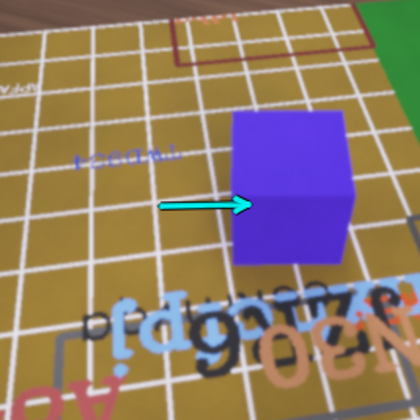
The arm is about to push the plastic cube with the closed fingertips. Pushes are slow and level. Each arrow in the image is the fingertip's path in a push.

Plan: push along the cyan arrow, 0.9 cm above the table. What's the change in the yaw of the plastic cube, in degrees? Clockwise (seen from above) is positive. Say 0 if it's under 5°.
0
